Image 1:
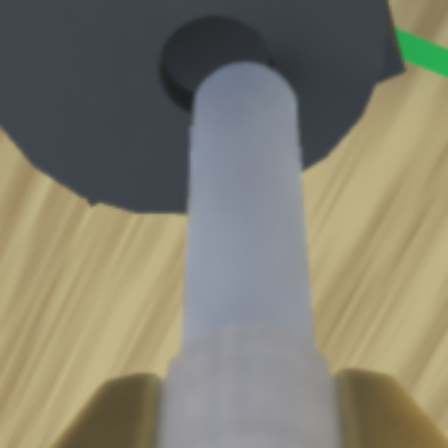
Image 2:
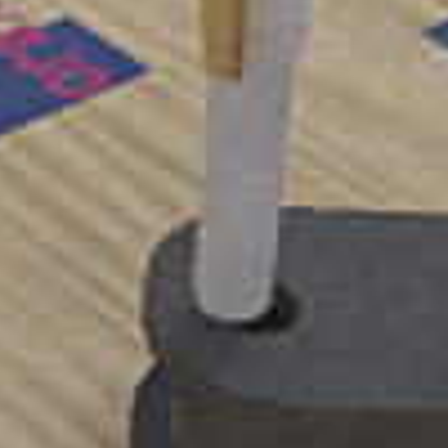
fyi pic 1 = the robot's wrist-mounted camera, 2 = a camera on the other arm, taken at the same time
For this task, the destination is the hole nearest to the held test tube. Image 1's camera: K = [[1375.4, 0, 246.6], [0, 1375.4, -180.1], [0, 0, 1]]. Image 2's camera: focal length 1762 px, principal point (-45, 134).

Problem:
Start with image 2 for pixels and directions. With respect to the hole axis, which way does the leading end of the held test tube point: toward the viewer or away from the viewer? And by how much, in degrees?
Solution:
toward, 1 degree
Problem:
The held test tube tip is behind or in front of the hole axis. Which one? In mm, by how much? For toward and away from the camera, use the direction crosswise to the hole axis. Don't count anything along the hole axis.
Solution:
in front, 1.8 mm
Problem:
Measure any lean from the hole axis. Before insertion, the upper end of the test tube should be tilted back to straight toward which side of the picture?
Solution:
Right
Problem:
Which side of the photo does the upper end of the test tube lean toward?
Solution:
The left.
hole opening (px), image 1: (215, 67)
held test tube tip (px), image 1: (244, 102)
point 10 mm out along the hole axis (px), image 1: (214, 125)
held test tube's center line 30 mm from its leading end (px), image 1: (247, 340)
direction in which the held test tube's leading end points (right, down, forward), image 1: [-0.01, -0.34, 0.94]
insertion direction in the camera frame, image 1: [-0.01, -0.30, 0.95]
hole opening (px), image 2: (257, 305)
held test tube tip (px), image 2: (232, 299)
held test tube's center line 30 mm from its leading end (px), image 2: (250, 80)
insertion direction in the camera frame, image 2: [-0.02, 0.82, 0.57]
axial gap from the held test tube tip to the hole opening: 1.9 mm
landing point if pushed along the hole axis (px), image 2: (230, 311)
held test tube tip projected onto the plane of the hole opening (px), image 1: (244, 92)
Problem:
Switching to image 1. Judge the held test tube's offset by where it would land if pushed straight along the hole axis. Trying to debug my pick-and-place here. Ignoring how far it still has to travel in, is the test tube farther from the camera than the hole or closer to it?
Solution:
Farther
